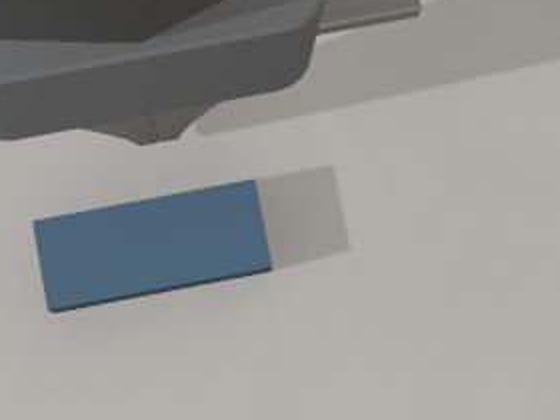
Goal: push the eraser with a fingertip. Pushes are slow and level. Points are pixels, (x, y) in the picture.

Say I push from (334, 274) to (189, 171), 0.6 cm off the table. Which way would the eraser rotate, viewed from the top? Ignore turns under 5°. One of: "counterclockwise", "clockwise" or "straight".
counterclockwise
